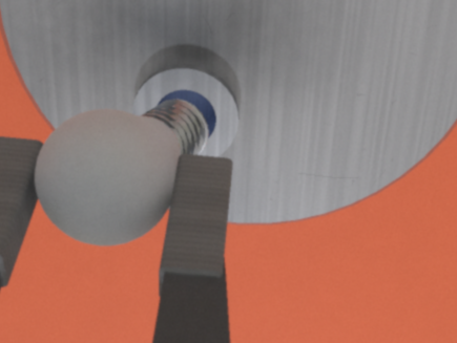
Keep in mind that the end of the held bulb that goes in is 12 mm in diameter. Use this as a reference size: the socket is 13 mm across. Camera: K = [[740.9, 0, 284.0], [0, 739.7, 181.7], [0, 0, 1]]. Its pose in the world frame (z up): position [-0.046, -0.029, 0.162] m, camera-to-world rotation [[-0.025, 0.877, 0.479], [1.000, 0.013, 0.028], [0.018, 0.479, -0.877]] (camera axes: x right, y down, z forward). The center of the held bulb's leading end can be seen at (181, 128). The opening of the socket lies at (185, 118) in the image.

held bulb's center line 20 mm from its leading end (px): (125, 165)
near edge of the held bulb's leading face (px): (188, 101)
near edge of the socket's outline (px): (192, 90)
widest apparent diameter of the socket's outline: 62 px
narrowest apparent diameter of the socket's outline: 56 px
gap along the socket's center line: 15.0 mm
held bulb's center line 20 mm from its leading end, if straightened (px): (168, 178)
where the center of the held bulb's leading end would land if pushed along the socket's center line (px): (189, 98)
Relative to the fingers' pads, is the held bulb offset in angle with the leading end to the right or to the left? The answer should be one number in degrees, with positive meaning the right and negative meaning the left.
+22
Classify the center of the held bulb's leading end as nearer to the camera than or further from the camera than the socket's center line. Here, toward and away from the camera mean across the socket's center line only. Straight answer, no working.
nearer
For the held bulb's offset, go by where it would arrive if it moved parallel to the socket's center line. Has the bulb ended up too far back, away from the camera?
No
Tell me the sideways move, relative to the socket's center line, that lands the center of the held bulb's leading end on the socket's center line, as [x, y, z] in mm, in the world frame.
[4.7, -0.9, 0.0]
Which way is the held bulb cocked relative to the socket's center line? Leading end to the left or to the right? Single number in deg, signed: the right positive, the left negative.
+22
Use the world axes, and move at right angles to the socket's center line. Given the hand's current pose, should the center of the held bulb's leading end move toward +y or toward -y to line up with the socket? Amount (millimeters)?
0.9 mm -y
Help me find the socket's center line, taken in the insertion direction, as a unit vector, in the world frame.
[0.00, 0.00, -1.00]
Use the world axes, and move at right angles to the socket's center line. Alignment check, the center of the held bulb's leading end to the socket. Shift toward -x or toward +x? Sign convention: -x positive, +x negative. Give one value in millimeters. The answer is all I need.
-4.7
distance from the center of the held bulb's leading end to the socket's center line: 4.7 mm
